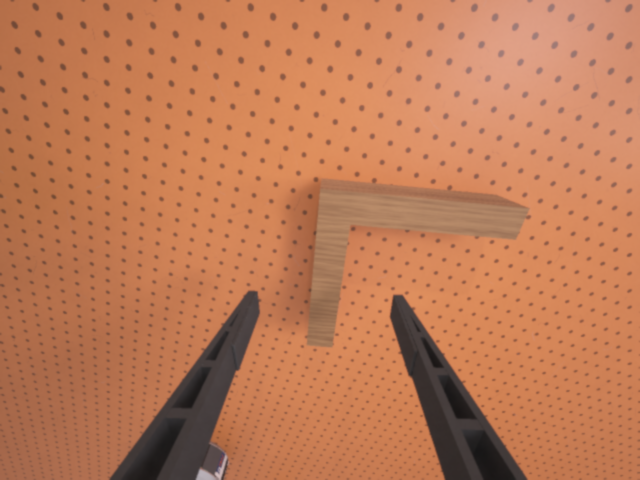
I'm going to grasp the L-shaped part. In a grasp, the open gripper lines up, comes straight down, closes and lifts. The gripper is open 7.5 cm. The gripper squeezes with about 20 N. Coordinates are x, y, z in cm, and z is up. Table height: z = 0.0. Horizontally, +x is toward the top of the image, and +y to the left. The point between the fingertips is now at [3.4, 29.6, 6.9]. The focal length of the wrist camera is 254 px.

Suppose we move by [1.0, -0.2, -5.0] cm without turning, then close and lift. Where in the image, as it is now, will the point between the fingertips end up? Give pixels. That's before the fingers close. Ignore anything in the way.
[328, 249]

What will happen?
It's held firmly, and lifts cleanly.

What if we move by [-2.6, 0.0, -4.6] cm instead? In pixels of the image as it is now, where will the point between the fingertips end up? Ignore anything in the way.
[325, 293]

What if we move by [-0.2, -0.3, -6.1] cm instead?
[329, 256]

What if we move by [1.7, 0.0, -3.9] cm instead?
[325, 246]

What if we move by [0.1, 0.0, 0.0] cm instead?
[324, 302]
